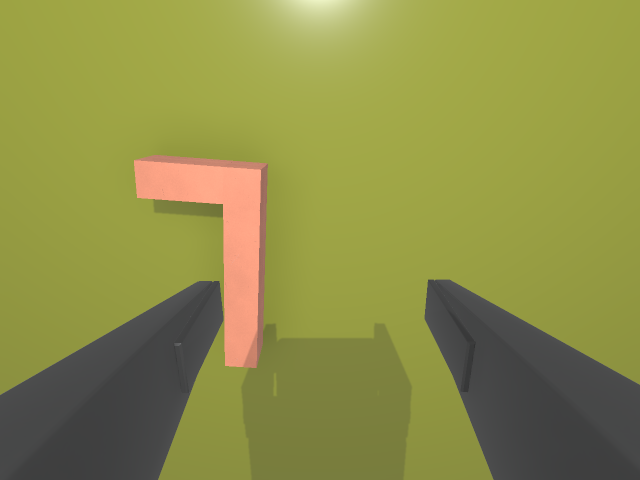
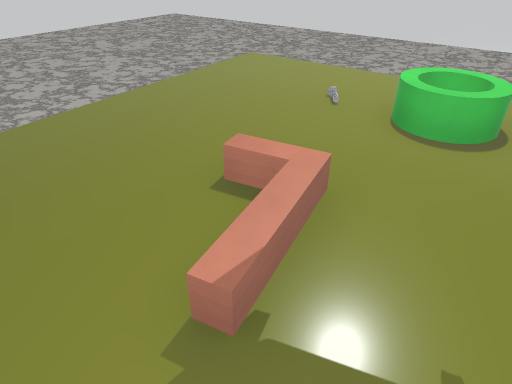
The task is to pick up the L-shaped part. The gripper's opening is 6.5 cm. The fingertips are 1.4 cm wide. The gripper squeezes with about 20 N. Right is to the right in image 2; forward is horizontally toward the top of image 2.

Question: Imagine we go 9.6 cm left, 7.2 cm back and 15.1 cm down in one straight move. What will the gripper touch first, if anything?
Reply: Nothing
